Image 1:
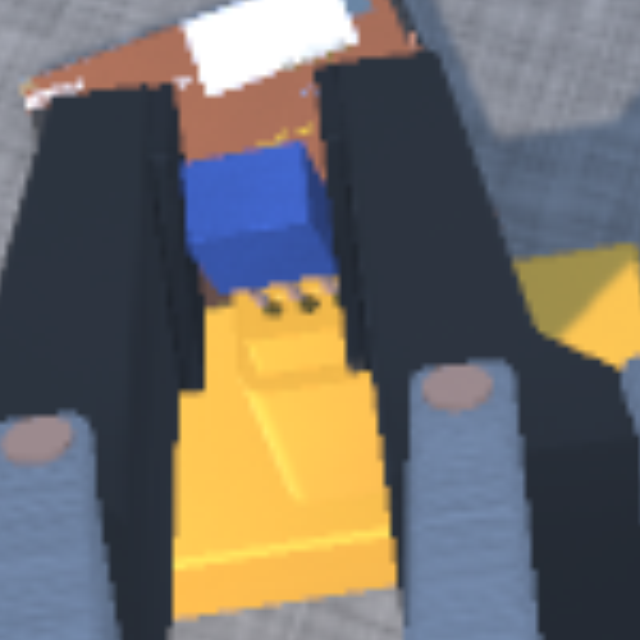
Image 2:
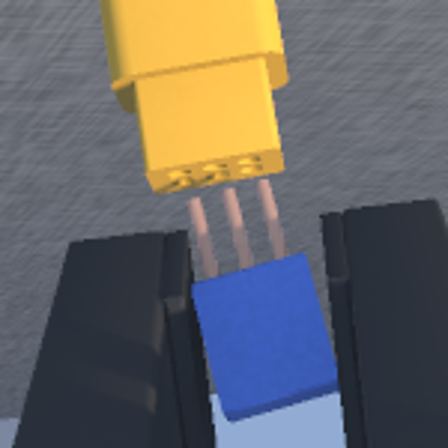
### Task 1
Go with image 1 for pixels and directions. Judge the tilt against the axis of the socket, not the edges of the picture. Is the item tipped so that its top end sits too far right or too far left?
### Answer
left

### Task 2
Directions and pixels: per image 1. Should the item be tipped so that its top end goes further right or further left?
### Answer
right

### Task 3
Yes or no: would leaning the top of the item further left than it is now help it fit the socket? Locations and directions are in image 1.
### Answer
no

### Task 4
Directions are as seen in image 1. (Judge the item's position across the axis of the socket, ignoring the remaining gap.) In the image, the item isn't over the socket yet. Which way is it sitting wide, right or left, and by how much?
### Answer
Left, 1 mm

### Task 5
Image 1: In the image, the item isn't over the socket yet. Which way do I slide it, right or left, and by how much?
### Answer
Right, 1 mm

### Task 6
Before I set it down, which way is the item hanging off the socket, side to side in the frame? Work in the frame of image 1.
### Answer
Left
